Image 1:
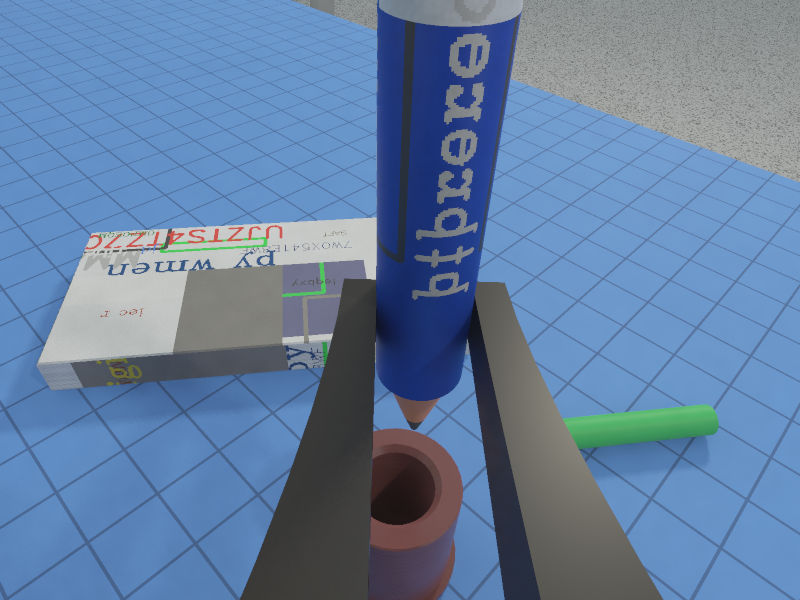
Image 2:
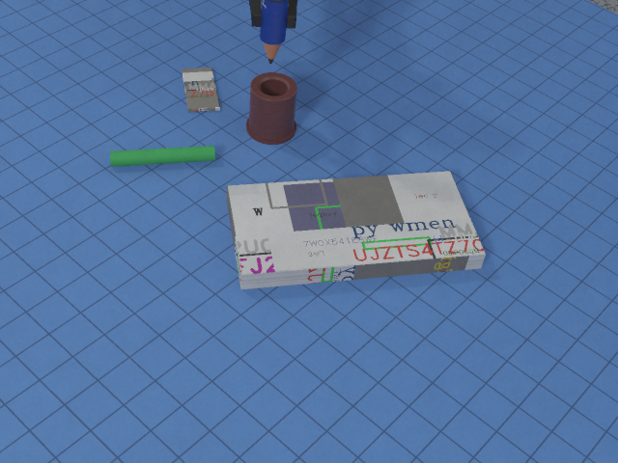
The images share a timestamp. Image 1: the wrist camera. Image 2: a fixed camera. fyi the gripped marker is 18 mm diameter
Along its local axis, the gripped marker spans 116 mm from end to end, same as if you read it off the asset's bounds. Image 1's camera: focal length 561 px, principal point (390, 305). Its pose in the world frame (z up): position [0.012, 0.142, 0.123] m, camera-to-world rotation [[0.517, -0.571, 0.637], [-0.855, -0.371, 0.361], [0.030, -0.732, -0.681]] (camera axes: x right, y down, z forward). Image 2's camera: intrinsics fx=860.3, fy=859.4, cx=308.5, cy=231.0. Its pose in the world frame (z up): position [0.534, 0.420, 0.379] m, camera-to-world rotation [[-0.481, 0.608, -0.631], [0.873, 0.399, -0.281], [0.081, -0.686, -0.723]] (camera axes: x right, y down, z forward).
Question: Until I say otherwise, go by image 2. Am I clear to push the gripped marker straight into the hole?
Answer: No. Move the gripped marker 3.3 mm right and 2.5 mm farther from the camera. Then guide it straight in.
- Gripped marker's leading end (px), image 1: (414, 426)
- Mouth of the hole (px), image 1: (396, 483)
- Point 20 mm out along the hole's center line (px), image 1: (399, 439)
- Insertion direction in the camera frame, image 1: [-0.03, 0.73, 0.68]
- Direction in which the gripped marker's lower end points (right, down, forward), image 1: [-0.02, 0.73, 0.68]
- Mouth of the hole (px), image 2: (273, 86)
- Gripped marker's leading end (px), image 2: (270, 63)
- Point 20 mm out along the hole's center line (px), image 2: (275, 63)
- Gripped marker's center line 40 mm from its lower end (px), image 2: (274, 14)
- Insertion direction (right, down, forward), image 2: [-0.08, 0.69, 0.72]
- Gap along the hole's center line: 21.9 mm
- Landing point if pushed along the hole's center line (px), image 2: (269, 87)
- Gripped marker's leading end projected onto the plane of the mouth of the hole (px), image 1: (409, 475)
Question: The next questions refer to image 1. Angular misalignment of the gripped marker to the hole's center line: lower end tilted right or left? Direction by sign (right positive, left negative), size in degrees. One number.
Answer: 1
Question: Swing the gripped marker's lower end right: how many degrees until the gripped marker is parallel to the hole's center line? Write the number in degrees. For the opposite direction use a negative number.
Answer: -1
